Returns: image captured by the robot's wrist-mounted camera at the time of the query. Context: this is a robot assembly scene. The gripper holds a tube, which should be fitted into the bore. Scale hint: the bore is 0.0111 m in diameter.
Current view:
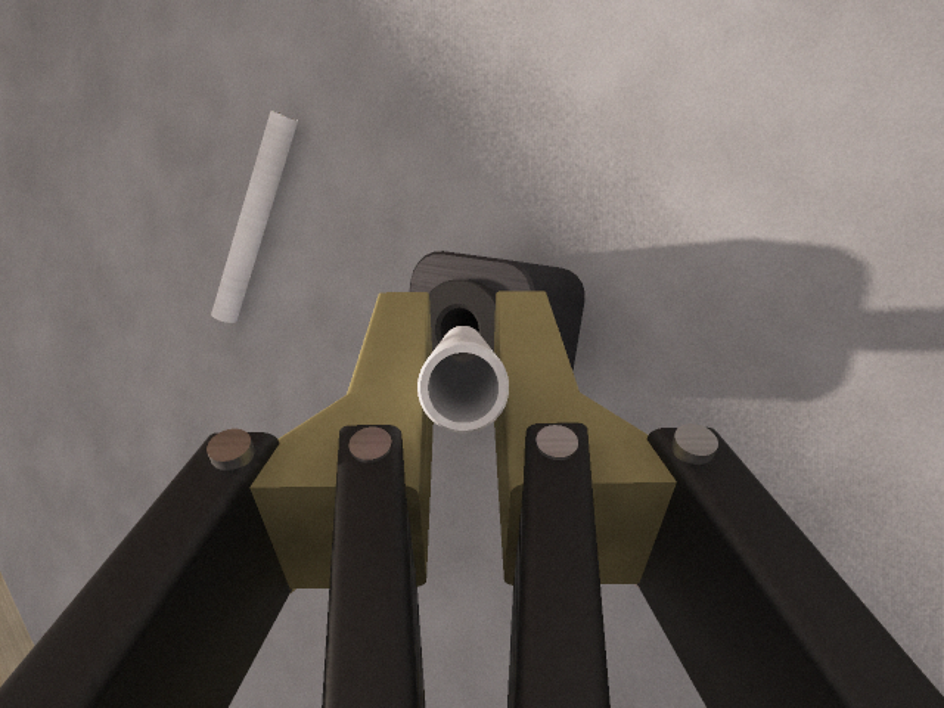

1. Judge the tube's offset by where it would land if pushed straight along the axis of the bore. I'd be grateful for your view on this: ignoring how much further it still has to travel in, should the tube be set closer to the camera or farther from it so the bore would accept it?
farther

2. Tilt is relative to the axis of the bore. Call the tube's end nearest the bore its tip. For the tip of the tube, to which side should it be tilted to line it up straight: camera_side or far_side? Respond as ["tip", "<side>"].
["tip", "camera_side"]

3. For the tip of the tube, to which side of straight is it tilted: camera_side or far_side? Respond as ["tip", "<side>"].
["tip", "far_side"]

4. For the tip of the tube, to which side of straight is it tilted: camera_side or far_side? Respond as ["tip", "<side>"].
["tip", "far_side"]

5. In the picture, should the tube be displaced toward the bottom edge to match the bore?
No

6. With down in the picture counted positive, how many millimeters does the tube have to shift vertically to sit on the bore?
-4.2 mm
